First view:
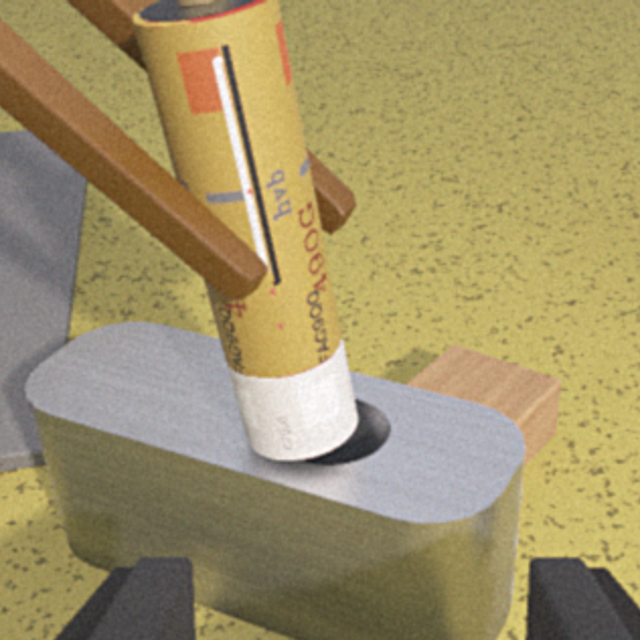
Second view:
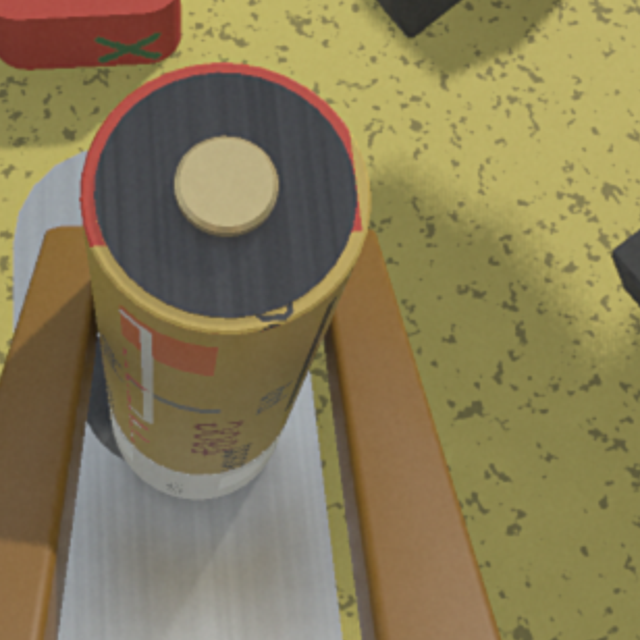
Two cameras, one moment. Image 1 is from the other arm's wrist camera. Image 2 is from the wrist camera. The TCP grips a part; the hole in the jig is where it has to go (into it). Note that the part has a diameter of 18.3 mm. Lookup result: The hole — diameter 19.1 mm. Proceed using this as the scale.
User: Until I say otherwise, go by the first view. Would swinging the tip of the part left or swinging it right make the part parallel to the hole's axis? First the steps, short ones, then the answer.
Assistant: Tip at (302, 428)
50 mm back along its center line: (231, 121)
If it were straight, that would be at (276, 121)
The difference has a component of 46.0 px left
At about 7.55 px/mm, that's 46.0 / 7.55 = 6.1 mm
Its top leans asin(6.1 / 50) = 7° that way, so its tip points right
So: Left
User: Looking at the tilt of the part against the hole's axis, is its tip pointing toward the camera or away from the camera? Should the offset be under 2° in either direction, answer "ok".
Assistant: Toward
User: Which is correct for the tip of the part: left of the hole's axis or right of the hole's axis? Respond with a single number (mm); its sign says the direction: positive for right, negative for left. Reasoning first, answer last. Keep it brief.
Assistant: Tip at (302, 428), hole at (332, 429)
Gap along the axis ≈ 1.2 mm
Pushed straight in, it lands at (302, 434)
Its miss has a component of 29.9 px left
Scale that way ≈ 6.11 px/mm
Offset = 29.9 / 6.11 = 4.9 mm
So: -4.9
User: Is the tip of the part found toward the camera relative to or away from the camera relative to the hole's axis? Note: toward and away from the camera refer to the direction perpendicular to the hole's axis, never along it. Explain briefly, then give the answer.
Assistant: The first view: tip at (302, 428), hole at (332, 429)
The second view: tip at (196, 412), hole at (166, 384)
Let g be the gap along the axis, d the offset away from the first view's camera, and s the offset to the right in the first view
s ≈ -4.9 mm
In the first view it looks 0.5 mm out along the axis: 0.81 g + 0.59 d + 0.01 s = 0.5
In the second view it looks 3.0 mm across the axis (right is positive): -0.87 d - 0.5 s = 3.0
Solving: g = 1.1 mm, d = -0.6 mm
So: Toward
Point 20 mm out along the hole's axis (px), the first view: (326, 323)
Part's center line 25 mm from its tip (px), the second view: (204, 353)
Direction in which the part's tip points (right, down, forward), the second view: [-0.02, 0.41, 0.91]
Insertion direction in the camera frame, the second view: [0.02, 0.52, 0.85]
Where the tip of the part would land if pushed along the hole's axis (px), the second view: (196, 416)
